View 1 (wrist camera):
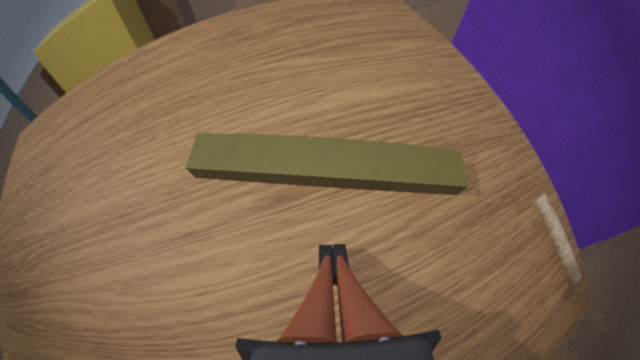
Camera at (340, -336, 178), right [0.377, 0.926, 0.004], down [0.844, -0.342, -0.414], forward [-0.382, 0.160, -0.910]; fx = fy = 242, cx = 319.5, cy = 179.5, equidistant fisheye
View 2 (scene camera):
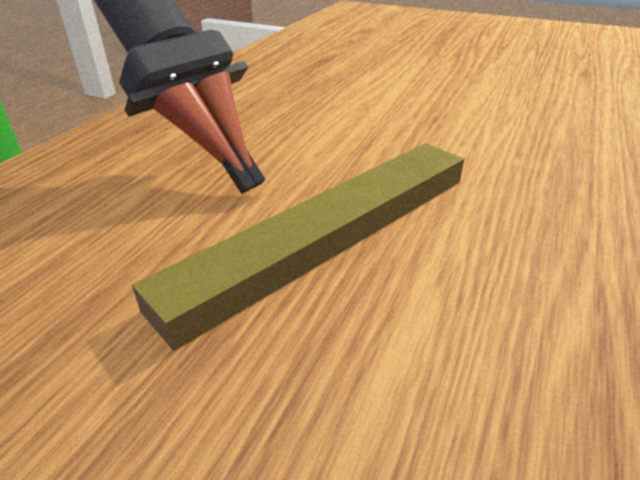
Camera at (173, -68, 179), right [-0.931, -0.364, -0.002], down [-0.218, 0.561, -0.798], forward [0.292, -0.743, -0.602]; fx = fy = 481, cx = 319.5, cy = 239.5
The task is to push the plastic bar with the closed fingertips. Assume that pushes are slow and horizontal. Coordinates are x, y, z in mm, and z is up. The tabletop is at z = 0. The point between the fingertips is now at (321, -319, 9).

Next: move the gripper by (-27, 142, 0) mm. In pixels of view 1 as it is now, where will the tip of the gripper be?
(460, 154)

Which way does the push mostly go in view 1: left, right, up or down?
right

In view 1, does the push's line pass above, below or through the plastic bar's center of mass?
Below it

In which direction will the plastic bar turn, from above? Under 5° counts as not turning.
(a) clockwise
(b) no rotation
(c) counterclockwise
c
